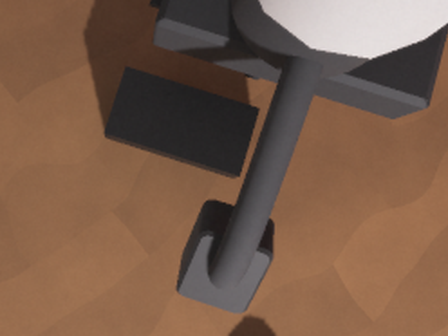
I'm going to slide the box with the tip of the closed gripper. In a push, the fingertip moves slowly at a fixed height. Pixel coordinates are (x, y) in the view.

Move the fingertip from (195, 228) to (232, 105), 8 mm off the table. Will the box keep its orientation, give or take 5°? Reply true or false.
false
